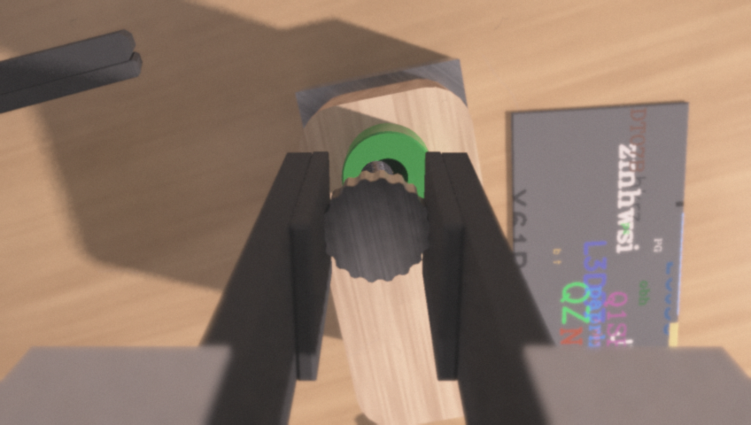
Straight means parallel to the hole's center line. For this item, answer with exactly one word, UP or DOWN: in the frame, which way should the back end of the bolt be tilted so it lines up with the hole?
UP

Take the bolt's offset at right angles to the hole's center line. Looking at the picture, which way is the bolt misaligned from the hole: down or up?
Up

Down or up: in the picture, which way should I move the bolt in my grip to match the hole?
down

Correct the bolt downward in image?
Yes

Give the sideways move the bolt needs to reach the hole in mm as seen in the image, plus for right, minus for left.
+2.1 mm

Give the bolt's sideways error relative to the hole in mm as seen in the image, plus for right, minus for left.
-2.1 mm

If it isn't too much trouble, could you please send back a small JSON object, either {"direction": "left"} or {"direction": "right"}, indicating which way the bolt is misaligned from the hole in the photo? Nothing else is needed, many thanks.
{"direction": "left"}
